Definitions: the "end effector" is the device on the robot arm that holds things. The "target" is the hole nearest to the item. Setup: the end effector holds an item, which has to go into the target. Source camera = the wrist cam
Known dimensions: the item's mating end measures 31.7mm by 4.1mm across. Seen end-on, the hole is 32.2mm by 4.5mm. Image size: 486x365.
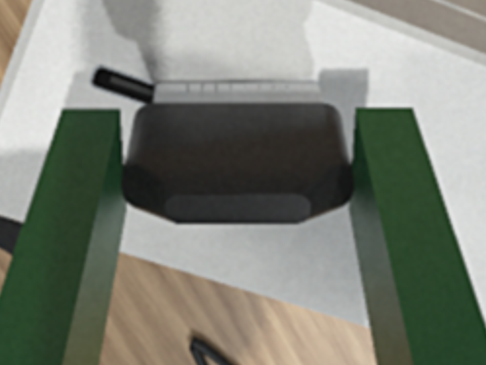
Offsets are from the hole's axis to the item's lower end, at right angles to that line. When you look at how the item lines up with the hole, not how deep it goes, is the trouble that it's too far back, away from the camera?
No
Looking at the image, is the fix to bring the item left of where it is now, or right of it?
The fix is to bring it left.
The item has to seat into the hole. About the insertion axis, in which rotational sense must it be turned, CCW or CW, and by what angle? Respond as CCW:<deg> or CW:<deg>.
CW:23
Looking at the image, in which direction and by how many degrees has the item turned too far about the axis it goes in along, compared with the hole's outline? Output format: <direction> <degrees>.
counterclockwise 23
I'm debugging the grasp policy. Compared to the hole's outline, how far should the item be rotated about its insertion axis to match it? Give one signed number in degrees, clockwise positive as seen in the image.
23°
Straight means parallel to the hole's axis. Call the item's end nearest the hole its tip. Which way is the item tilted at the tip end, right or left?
Right
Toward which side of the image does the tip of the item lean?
Right
